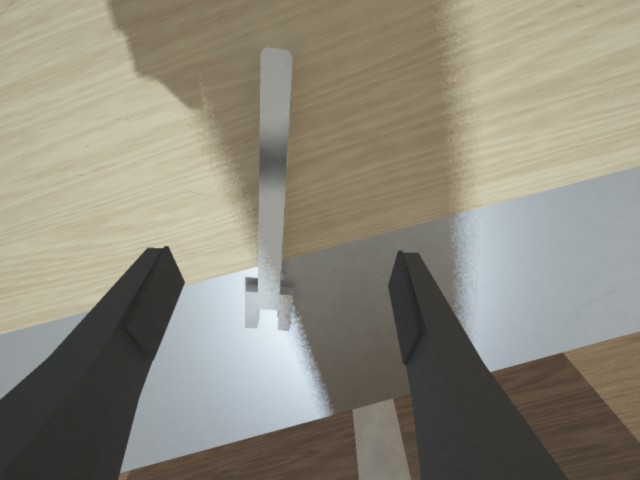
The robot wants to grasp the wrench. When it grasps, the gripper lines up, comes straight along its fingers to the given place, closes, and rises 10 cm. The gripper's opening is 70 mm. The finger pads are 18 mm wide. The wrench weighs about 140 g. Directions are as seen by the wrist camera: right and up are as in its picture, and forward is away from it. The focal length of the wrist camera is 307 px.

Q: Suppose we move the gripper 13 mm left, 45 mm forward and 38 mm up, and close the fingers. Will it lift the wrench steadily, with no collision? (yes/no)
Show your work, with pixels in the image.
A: Open fingertips: [193, 177] and [342, 180]
Their height above the table: 15 mm
Way in: clear.
Between the pads: nothing. They close 5 mm short of it.
Answer: no
